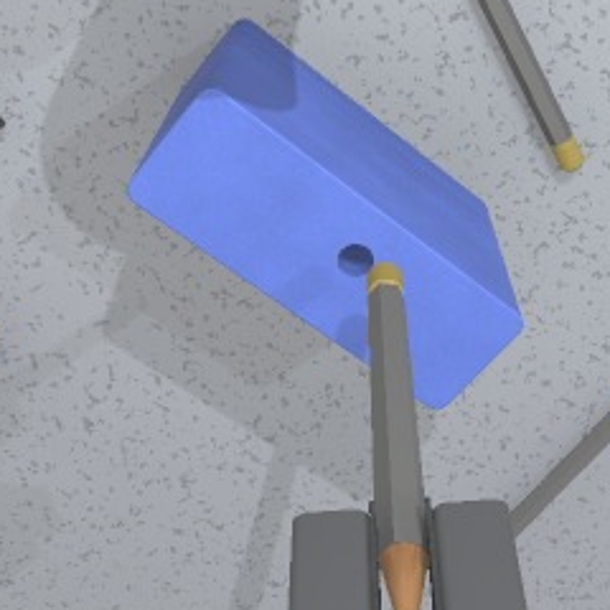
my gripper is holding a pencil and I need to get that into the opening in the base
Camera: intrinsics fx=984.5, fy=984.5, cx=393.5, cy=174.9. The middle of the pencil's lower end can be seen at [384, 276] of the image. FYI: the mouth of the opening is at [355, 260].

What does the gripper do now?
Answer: Shift the pencil 6 mm left and 5 mm farther from the camera. Then push it straight in.
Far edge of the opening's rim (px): [356, 276]
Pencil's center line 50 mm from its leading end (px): [395, 433]
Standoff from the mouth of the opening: 18 mm
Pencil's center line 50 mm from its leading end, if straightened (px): [395, 433]
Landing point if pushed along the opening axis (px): [382, 237]
